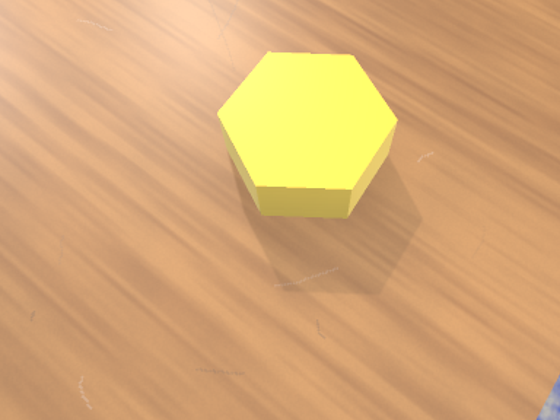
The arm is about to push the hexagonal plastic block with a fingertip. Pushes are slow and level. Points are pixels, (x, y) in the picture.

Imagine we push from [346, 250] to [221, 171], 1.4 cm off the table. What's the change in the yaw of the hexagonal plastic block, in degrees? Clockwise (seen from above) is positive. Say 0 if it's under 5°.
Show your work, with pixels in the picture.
In the picture, it goes mostly left.
The center of mass is at [307, 135].
The push's line passes below the center of mass.
Pushing left, below the center of mass, turns it clockwise.
Answer: 27
